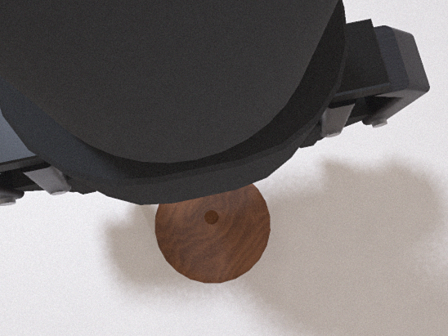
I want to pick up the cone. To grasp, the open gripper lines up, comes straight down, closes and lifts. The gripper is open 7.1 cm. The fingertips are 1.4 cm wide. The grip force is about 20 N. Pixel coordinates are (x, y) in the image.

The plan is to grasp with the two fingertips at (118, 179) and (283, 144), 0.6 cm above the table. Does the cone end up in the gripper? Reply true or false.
false
